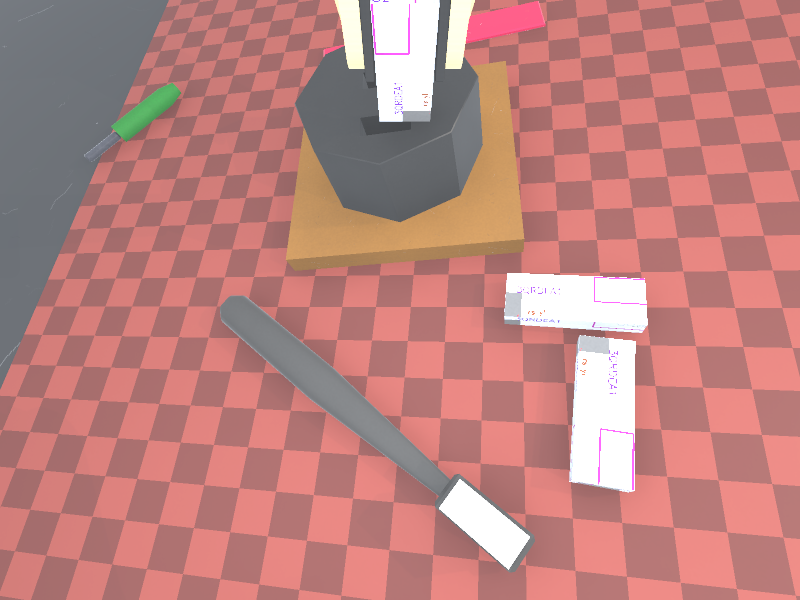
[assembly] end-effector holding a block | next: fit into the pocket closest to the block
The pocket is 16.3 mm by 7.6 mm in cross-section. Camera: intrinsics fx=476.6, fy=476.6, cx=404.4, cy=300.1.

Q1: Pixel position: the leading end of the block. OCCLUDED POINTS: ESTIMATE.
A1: (404, 112)
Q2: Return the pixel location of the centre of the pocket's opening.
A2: (384, 123)
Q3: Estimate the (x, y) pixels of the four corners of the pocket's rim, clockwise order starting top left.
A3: (360, 117), (411, 110), (410, 129), (358, 136)
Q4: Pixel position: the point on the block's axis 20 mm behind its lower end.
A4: (404, 62)
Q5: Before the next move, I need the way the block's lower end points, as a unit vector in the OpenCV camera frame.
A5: [0.00, 0.27, 0.96]
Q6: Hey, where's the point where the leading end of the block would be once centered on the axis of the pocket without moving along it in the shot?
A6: (383, 118)
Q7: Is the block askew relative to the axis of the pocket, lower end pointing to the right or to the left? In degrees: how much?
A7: 9° left
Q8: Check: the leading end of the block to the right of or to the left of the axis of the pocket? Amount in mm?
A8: 7 mm right
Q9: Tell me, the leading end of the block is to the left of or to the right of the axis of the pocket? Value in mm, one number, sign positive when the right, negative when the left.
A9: 7
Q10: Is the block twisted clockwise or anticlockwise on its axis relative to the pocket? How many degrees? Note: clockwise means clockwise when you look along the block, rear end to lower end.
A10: 0°
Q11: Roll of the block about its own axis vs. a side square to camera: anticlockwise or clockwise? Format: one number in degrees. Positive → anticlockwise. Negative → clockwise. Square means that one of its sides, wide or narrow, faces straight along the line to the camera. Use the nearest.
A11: 0
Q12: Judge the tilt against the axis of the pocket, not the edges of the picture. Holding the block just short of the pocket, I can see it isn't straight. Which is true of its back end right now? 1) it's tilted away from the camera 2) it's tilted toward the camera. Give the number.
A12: 2
